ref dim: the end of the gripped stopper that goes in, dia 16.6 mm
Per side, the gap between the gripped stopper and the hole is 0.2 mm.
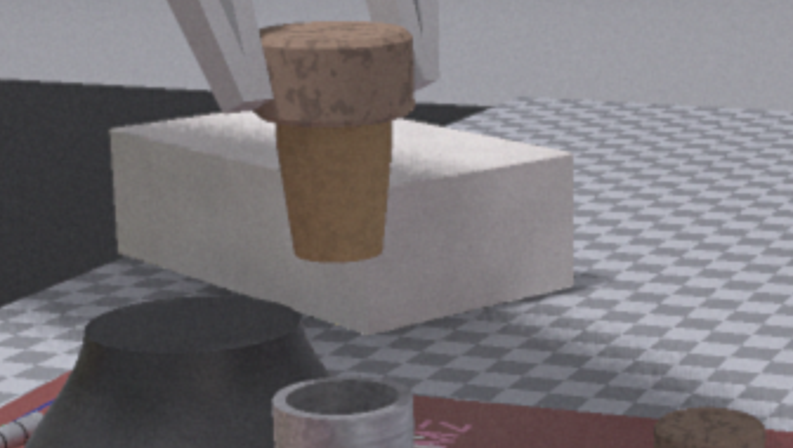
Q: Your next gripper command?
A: It's lined up and straight, so slide it straight in.

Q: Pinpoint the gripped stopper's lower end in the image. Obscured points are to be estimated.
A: [338, 252]

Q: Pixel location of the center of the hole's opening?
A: [342, 397]

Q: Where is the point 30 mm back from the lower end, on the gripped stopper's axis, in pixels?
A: [331, 46]

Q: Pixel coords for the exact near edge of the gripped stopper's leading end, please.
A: [338, 262]

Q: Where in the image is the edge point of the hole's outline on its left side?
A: [285, 399]

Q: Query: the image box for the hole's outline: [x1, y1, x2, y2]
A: [285, 380, 400, 415]

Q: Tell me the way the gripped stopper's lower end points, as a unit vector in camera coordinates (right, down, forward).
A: [0.00, 0.96, 0.27]

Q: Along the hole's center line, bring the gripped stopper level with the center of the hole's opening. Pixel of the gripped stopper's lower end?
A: [343, 397]

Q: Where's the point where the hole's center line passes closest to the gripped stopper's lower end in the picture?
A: [337, 252]

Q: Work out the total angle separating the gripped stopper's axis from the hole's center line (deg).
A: 0°
